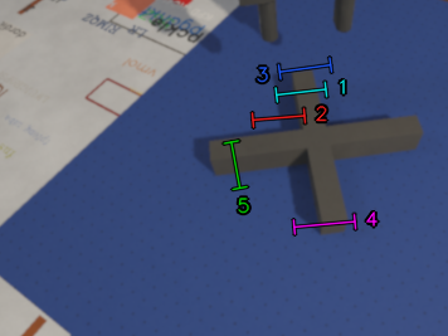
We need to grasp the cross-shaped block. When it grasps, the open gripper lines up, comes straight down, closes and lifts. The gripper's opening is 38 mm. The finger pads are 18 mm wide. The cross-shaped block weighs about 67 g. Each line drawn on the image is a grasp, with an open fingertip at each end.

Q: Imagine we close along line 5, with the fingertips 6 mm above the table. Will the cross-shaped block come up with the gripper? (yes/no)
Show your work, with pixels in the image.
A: Open fingertips: (231, 142) and (239, 188)
Way in: clear.
The fingers overlap it by 14 mm from their tips.
Width at the pads: 14 mm
Once gripped, the pads press on it head-on.
Weight: about 67 g
Center of mass: (316, 145), 57 mm horizontally from the middle of where it's gripped
The pads can hold that.
Answer: yes
